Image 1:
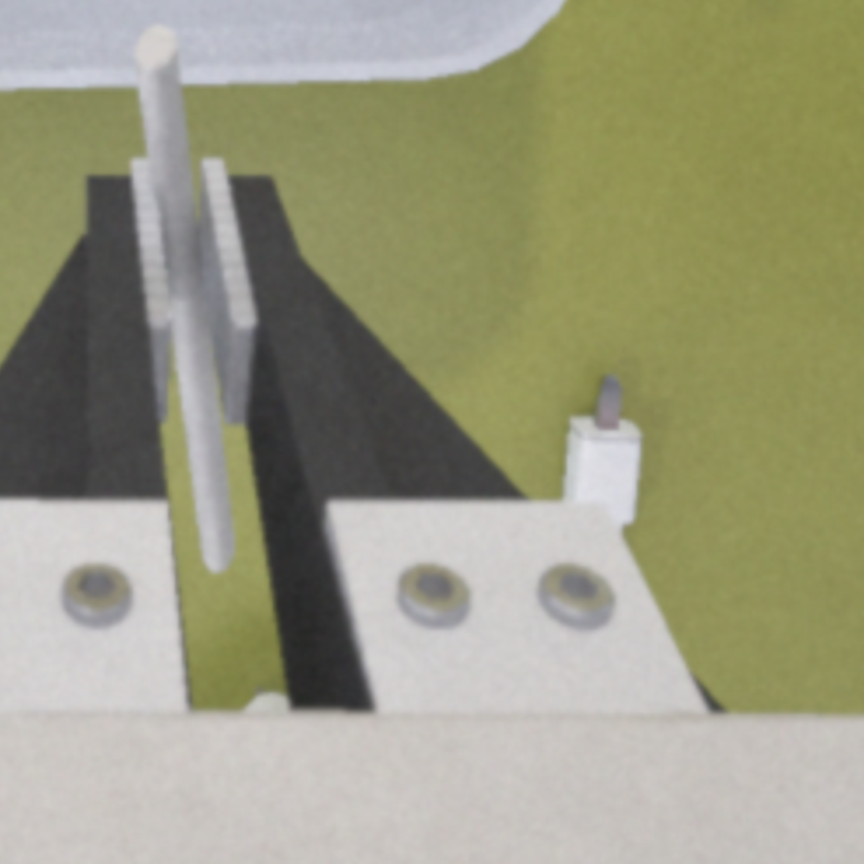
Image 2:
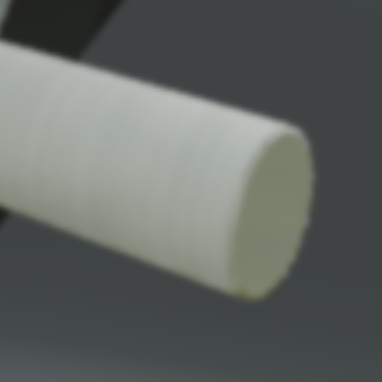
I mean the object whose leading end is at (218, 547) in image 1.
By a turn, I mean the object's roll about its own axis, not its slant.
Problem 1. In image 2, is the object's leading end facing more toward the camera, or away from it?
toward
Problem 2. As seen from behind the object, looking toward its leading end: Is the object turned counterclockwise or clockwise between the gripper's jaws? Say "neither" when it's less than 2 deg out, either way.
clockwise
